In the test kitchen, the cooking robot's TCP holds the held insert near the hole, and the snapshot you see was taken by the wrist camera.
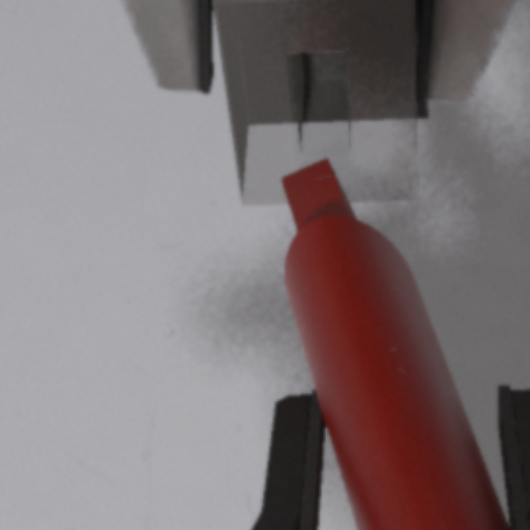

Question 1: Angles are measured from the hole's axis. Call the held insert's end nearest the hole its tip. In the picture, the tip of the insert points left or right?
left
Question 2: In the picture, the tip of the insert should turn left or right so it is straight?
right
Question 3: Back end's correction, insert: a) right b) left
b
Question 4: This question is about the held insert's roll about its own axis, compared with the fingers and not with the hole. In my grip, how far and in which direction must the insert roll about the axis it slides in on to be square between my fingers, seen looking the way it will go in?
16° clockwise
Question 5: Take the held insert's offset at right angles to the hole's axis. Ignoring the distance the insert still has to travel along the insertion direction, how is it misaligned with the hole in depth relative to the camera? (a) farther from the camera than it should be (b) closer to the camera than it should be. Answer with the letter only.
a
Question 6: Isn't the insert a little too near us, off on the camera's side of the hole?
No
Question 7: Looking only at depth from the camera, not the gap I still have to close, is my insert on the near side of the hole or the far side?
It's on the far side.
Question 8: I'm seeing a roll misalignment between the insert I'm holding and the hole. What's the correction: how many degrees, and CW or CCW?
16° CW
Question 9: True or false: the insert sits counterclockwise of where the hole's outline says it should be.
True.
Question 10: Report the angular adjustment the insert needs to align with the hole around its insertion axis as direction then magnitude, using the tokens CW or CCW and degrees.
CW 16
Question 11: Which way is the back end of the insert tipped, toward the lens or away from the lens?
Toward the lens
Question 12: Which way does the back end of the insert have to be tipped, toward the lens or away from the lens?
Away from the lens
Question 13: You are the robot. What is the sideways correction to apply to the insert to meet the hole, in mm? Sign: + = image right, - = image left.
-0.7 mm
